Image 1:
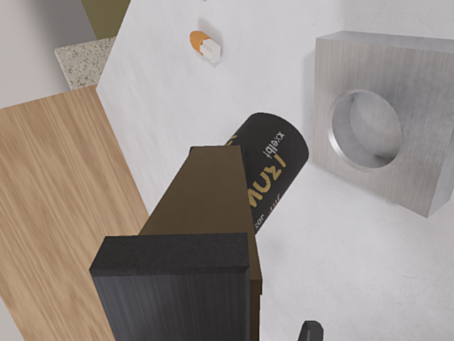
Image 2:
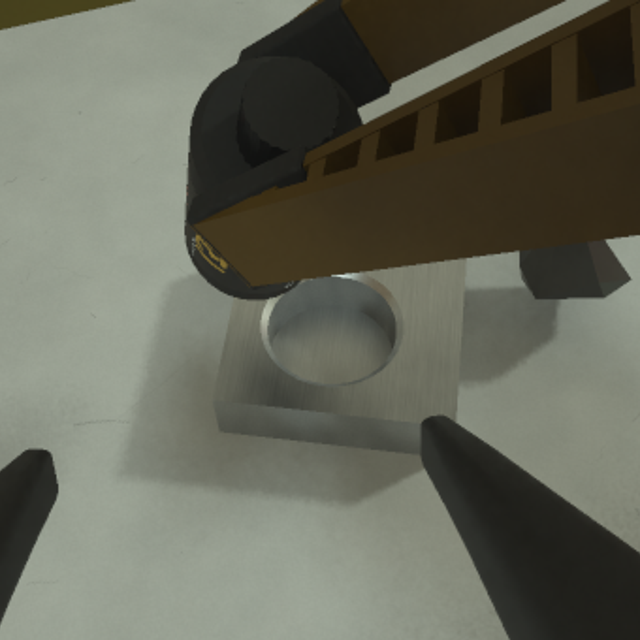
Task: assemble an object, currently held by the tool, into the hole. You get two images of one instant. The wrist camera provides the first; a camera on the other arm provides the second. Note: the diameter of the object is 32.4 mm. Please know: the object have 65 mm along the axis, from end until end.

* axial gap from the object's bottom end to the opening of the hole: 0.0307 m

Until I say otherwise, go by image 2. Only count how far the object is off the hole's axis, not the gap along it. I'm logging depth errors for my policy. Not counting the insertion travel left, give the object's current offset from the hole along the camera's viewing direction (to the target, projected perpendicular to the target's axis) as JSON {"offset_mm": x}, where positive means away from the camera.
{"offset_mm": 5.4}

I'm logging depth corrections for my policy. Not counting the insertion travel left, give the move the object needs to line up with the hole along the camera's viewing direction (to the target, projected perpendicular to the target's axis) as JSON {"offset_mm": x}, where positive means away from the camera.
{"offset_mm": -5.4}

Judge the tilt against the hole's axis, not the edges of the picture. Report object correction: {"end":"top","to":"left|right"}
{"end":"top","to":"left"}
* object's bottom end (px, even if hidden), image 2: (251, 237)
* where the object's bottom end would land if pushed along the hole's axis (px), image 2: (259, 311)
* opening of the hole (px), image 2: (332, 324)
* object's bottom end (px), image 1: (278, 137)
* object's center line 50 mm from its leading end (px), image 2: (279, 143)
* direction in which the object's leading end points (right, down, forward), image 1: [0.58, -0.71, 0.39]
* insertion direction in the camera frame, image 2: [0.03, 0.44, 0.90]

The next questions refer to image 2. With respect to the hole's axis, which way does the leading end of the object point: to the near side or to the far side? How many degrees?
far side, 22 degrees
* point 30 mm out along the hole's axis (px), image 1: (313, 157)
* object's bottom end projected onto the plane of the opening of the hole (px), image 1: (325, 116)
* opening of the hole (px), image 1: (361, 132)
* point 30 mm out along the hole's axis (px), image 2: (334, 252)

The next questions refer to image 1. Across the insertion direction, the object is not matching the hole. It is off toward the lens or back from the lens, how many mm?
Back from the lens, 15.0 mm.

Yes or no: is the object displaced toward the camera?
No

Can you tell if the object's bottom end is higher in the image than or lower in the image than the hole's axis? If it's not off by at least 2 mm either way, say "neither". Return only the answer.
higher

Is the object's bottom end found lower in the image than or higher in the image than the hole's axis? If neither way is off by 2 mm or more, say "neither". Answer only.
higher
